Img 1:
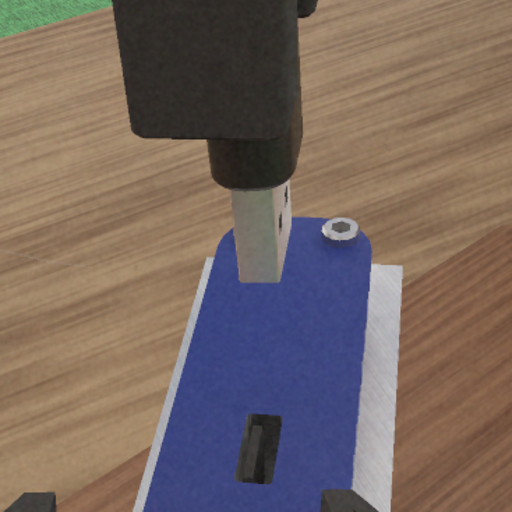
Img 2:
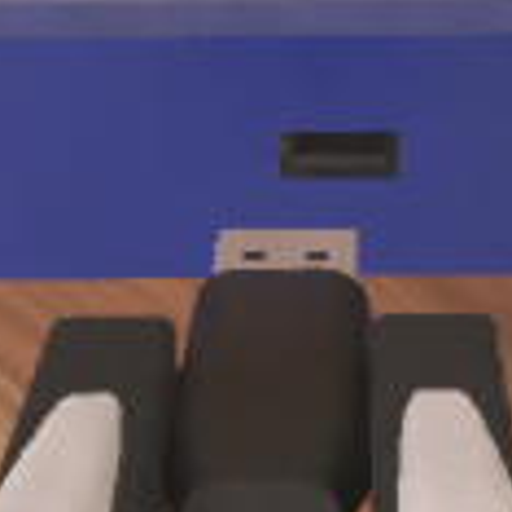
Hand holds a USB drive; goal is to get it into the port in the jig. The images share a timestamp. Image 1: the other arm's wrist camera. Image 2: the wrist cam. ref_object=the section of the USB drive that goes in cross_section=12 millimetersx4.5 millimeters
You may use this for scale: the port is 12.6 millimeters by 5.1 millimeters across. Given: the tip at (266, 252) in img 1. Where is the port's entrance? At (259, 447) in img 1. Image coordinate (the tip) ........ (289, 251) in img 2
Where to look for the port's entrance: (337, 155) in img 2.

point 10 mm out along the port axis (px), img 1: (256, 395)
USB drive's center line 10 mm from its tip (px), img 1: (259, 174)
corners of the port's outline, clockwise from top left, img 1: (247, 413), (283, 415), (271, 484), (233, 481)
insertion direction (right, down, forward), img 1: [0.08, 0.67, 0.73]
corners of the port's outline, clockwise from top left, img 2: (276, 132), (398, 131), (398, 178), (277, 179)
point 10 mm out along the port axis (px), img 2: (337, 189)
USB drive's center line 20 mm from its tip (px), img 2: (277, 361)
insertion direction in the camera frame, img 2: [-0.02, -0.28, 0.96]
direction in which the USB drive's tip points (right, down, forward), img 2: [0.00, -0.33, 0.94]
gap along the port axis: 29 mm
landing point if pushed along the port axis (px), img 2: (297, 143)
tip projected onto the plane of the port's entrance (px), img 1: (272, 426)
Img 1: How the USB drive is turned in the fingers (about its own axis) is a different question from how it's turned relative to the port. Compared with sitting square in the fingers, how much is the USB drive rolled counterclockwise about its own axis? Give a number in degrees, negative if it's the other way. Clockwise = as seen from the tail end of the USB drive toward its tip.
0
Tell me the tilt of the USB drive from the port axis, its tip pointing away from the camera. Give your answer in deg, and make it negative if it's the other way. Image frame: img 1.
-1
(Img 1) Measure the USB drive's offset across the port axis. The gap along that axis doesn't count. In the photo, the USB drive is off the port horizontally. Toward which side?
The right side
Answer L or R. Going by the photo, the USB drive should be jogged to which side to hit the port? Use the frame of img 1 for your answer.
L
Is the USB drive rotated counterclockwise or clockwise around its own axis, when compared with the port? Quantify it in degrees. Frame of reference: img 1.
0°
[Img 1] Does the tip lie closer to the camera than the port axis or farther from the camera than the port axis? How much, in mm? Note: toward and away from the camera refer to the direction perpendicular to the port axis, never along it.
4 mm farther
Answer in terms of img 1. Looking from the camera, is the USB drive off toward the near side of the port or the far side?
Far side
